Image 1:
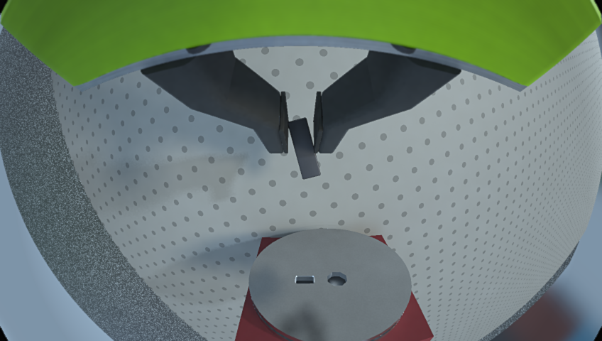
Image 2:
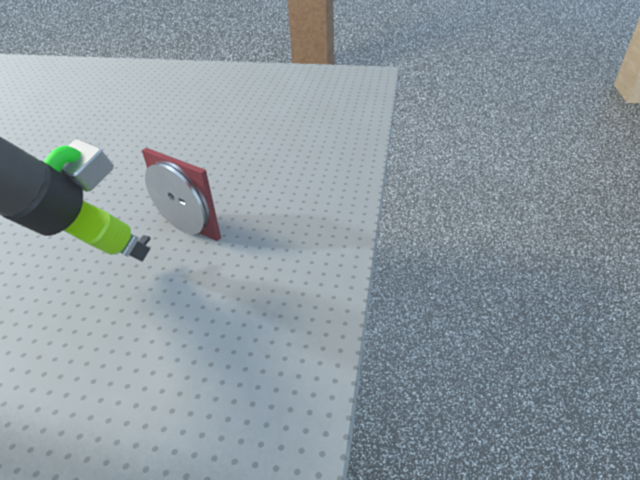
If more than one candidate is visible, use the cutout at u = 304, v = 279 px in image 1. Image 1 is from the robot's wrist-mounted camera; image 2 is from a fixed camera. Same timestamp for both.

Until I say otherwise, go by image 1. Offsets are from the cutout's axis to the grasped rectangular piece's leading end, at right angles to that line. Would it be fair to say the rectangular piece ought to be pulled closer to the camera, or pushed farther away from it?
pulled
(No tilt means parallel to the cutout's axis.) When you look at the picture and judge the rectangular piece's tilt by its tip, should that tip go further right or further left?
The tip should go further left.
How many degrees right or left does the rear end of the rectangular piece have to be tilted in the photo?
15° right.
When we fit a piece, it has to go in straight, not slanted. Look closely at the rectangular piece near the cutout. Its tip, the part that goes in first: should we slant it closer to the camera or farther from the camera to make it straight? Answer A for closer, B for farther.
B
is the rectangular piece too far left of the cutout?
no
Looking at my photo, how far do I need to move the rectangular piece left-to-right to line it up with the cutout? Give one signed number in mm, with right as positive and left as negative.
-2.5 mm
